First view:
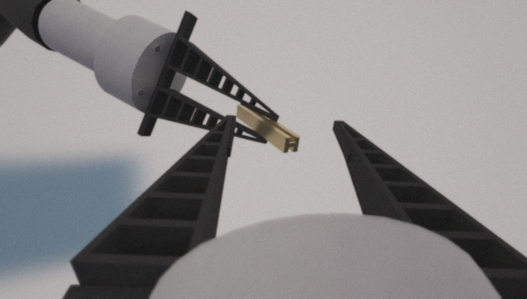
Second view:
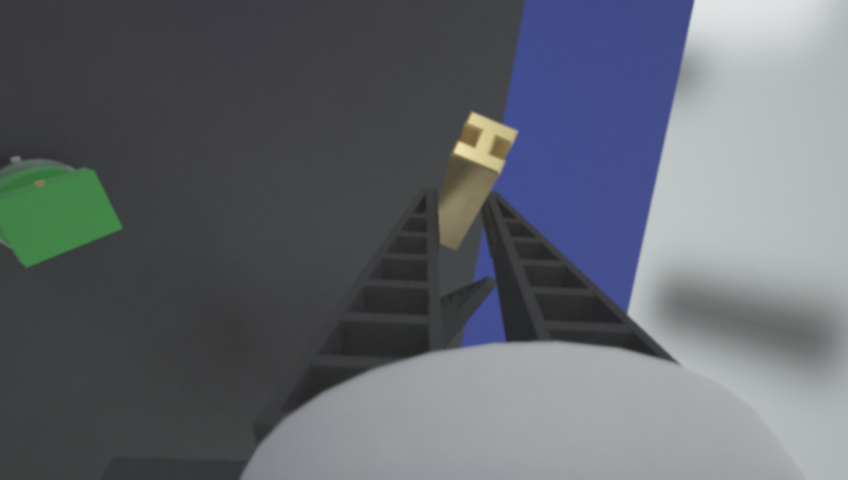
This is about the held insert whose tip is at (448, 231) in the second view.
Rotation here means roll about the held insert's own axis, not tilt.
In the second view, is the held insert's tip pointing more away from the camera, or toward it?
Away
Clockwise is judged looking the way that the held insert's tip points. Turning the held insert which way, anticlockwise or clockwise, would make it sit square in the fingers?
Anticlockwise
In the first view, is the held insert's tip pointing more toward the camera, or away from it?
Toward
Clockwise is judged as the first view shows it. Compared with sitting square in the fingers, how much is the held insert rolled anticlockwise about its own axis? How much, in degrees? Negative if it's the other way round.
21
